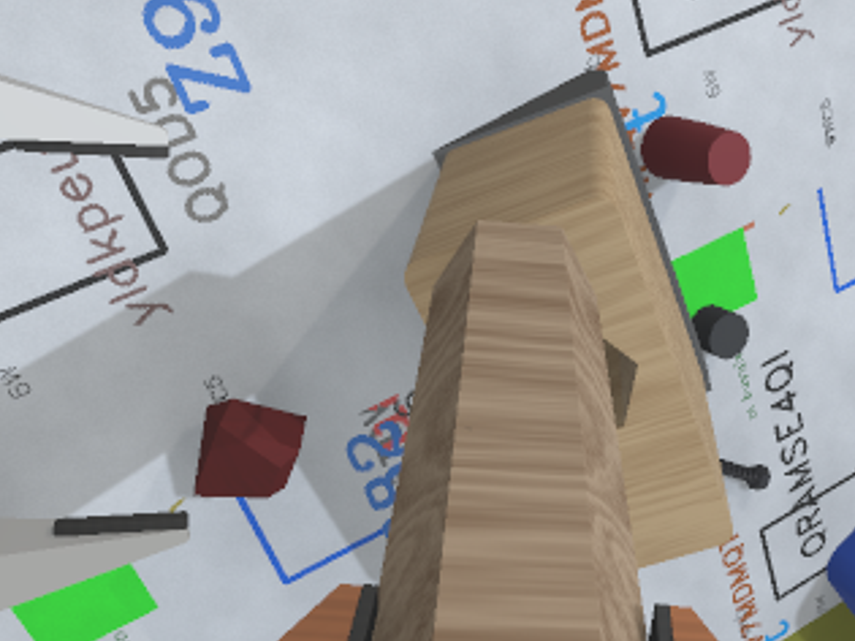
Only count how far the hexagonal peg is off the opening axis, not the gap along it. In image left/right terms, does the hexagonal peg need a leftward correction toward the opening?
No

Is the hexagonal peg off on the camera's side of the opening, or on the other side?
the camera's side

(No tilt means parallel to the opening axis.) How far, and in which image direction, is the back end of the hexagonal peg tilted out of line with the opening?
2.6° to the right
